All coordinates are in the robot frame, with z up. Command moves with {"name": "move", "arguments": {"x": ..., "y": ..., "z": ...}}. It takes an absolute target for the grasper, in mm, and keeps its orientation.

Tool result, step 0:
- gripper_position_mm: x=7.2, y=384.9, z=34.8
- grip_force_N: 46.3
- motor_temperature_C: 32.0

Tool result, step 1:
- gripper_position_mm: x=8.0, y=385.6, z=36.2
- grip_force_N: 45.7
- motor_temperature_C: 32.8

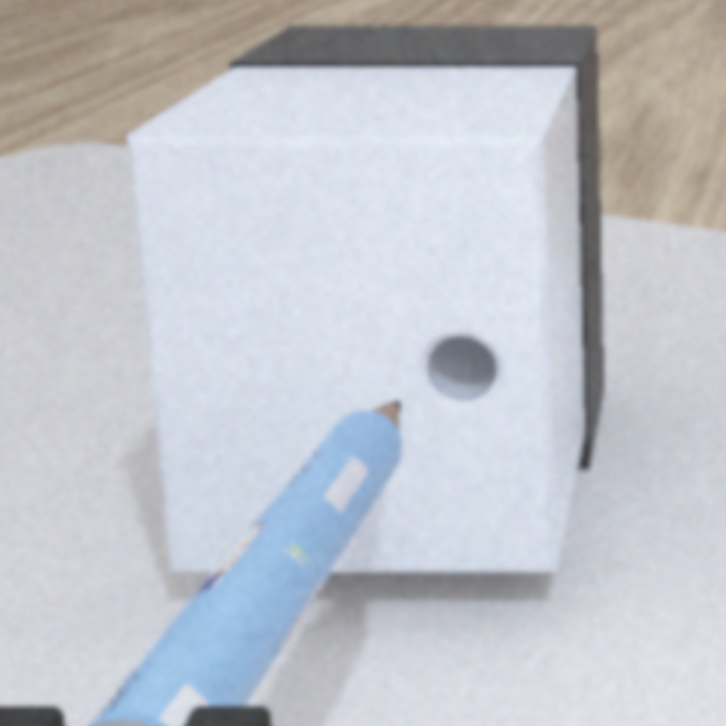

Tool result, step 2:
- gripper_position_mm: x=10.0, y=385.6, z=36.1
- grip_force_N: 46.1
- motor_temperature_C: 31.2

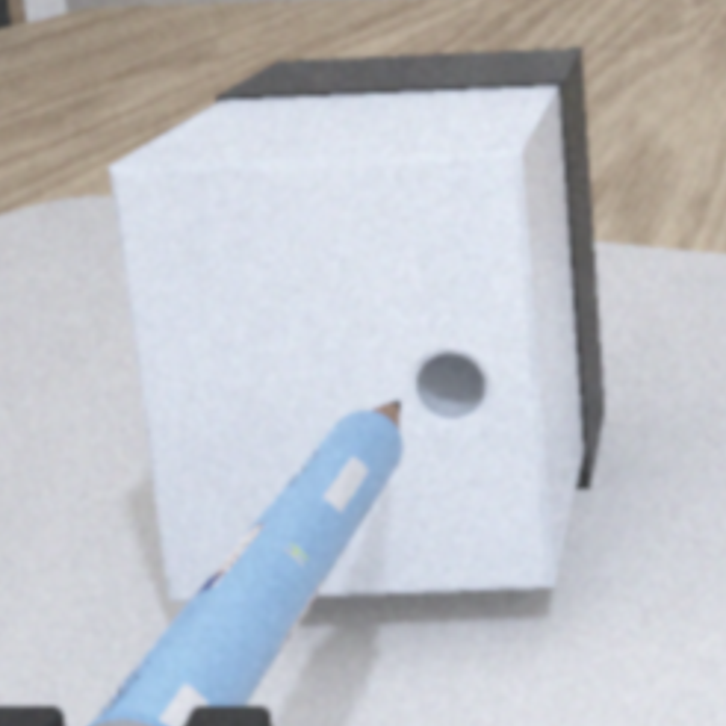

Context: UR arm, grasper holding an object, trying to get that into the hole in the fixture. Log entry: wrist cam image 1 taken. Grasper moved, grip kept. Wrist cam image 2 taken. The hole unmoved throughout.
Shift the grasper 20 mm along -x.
{"name": "move", "arguments": {"x": -10.0, "y": 385.6, "z": 36.1}}
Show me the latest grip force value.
46.1 N
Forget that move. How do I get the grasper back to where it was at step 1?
{"name": "move", "arguments": {"x": 8.0, "y": 385.6, "z": 36.2}}
